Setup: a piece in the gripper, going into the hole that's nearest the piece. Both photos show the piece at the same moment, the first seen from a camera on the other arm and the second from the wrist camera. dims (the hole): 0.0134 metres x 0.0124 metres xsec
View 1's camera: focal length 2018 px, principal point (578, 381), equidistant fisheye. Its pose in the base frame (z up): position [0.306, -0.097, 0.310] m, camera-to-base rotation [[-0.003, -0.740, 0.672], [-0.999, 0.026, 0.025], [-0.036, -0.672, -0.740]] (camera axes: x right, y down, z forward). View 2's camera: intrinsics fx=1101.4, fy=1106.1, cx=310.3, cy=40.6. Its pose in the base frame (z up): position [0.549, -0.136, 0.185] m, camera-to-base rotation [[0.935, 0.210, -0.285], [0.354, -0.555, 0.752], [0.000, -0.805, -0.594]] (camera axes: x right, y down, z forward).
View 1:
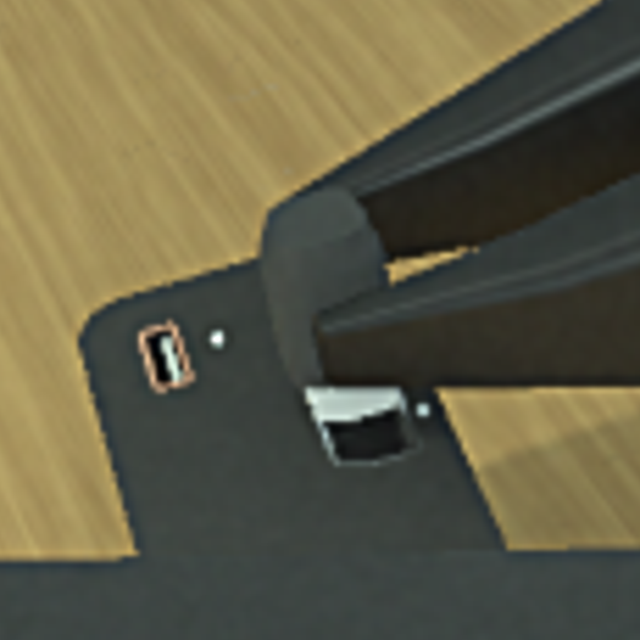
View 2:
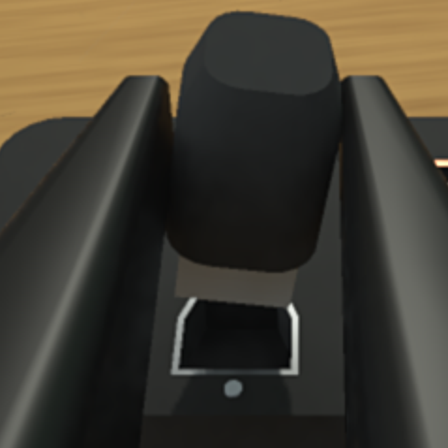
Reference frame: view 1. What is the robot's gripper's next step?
Swing the piece's upper end 9° nearer to the camera, pivoting on its tip. Move the piece 2.0 mm to the right. Then slide it straight in.
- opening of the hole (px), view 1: (368, 428)
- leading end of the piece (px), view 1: (348, 392)
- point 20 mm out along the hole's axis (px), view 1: (352, 338)
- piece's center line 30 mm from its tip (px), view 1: (316, 229)
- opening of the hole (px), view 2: (237, 327)
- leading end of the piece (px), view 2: (235, 263)
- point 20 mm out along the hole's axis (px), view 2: (230, 210)
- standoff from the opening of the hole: 9.1 mm
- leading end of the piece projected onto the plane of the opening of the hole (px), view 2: (238, 313)
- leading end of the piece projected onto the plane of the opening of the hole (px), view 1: (355, 432)
